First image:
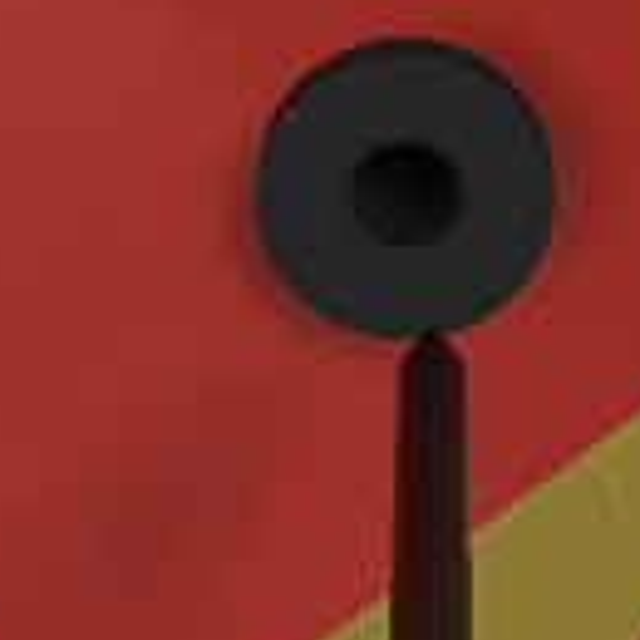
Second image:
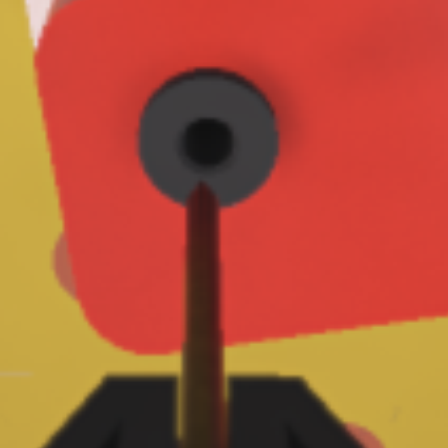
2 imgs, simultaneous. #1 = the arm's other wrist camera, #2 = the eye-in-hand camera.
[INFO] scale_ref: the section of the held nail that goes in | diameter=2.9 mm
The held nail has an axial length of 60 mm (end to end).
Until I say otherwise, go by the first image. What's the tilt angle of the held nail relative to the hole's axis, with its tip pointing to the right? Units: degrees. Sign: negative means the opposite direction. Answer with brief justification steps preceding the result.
Tip at [432, 330]
20 mm back along its center line: [431, 566]
If it were straight, that would be at [431, 566]
The difference has a component of 0.0 px to the right
At about 27.76 px/mm, that's 0.0 / 27.76 = 0.0 mm
Its back end leans asin(0.0 / 20) = 0° that way
Final answer: 0
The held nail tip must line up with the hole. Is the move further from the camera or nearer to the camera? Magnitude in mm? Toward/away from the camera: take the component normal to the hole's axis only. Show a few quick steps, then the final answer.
The first image: tip at [432, 330], hole at [405, 200]
The second image: tip at [202, 182], hole at [208, 144]
Let g be the gap along the axis, d the offset away from the first image's camera, and s the offset to the right in the first image
s ≈ 1.3 mm
In the first image it looks 5.5 mm out along the axis: 0.37 g + 0.93 d - 0.01 s = 5.5
In the second image it looks 3.3 mm out along the axis: 0.4 g - 0.78 d - 0.47 s = 3.3
Solving: g = 12.0 mm, d = 1.1 mm
Final answer: nearer, 1.1 mm
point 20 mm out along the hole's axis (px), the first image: [399, 390]
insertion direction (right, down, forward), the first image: [0.02, -0.20, 0.98]
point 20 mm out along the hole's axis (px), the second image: [209, 242]
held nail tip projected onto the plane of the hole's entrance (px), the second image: [202, 129]
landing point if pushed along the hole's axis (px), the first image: [433, 223]
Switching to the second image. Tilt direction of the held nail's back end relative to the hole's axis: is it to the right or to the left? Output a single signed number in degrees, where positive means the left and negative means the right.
0
